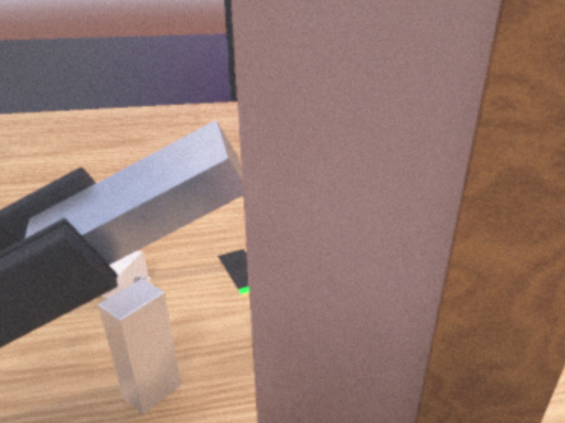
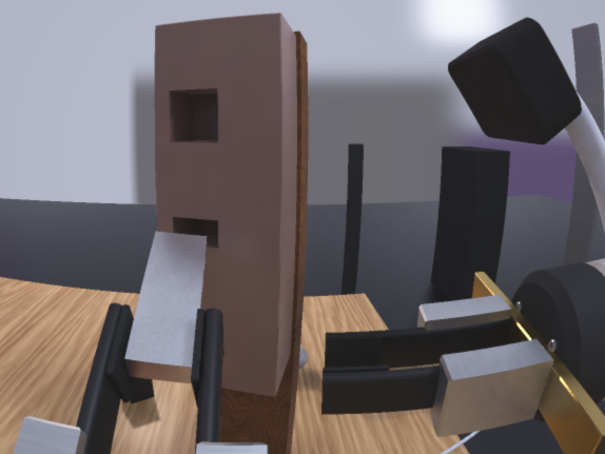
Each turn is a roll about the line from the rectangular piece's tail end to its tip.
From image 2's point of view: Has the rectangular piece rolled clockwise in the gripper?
Yes
